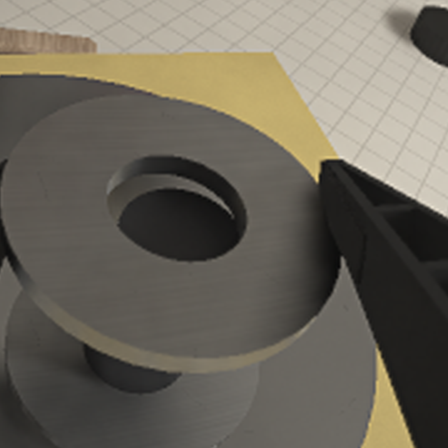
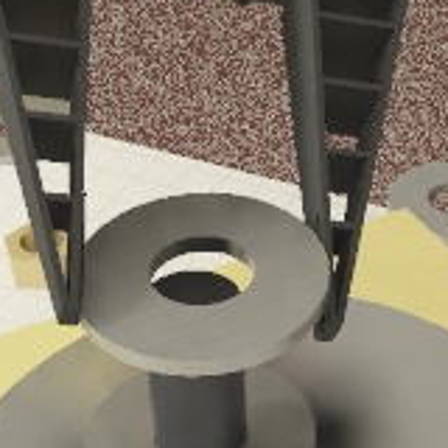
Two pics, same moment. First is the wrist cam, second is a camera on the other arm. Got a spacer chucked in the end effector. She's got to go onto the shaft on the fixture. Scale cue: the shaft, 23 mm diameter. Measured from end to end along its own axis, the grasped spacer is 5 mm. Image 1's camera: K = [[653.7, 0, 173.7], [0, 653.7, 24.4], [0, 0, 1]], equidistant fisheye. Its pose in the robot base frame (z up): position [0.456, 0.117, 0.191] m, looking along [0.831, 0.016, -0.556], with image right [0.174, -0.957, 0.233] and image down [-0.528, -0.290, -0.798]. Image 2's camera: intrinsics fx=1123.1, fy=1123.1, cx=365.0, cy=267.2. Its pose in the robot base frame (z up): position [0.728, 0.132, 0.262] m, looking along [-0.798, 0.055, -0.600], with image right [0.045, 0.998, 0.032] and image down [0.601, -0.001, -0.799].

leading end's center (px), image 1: (171, 223)
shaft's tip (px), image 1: (182, 239)
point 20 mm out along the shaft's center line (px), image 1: (214, 162)
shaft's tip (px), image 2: (190, 300)
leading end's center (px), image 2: (202, 285)
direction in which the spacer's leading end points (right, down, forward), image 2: [-0.04, 0.76, 0.65]
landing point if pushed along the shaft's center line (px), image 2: (203, 298)
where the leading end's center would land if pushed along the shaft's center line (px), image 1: (166, 236)
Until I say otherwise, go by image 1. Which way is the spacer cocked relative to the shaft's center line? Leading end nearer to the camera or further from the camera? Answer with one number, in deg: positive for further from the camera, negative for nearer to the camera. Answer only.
-3.9
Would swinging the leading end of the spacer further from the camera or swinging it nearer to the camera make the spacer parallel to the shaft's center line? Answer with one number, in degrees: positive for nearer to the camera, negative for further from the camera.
-3.9
